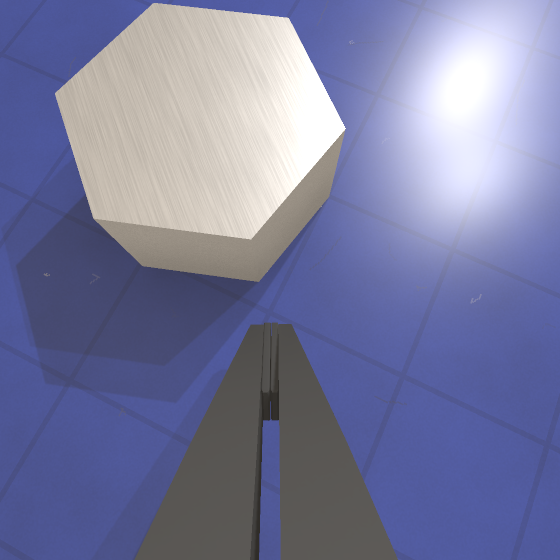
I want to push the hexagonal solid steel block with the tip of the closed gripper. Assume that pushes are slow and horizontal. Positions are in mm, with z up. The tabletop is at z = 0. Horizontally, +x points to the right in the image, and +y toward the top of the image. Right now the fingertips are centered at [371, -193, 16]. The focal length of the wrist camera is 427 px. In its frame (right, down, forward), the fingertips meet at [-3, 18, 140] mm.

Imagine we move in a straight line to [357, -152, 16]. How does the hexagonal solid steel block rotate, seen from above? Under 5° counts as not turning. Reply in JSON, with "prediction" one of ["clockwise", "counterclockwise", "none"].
{"prediction": "none"}

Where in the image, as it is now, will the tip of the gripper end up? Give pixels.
[231, 218]

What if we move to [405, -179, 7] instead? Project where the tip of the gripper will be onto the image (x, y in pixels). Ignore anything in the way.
[366, 299]

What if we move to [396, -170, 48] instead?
[359, 233]

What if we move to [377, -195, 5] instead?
[286, 344]
